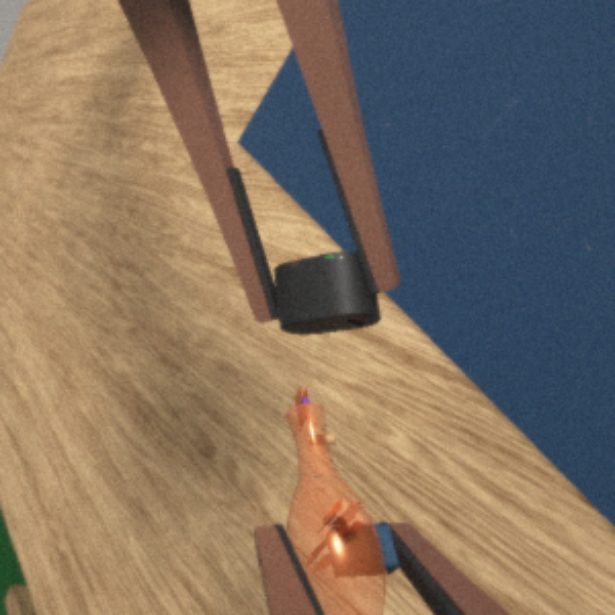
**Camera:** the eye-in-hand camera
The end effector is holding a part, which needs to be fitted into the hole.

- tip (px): (300, 391)
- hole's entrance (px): (356, 322)
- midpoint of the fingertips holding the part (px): (330, 532)
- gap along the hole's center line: 15.2 mm
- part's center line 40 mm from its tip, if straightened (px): (320, 575)
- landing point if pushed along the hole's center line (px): (293, 330)
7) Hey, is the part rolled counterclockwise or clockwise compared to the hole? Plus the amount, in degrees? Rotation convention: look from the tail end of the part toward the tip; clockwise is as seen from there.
Unclear from this view: probably between 46° clockwise and 17° clockwise. I'd look again from closer, or from another side.
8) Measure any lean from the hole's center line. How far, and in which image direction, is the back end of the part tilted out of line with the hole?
6° to the right
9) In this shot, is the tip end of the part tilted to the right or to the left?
It's tilted to the left.
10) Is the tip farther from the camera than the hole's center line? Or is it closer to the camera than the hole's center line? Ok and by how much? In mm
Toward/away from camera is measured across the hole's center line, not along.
Unclear from this view: somewhere between 1.0 mm farther and 12.0 mm farther. I'd look again from closer, or from another side.
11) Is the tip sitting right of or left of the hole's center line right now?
left
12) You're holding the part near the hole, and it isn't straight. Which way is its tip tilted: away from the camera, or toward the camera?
away
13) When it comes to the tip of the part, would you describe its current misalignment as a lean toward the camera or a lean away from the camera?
Away
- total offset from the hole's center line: 16.0 mm
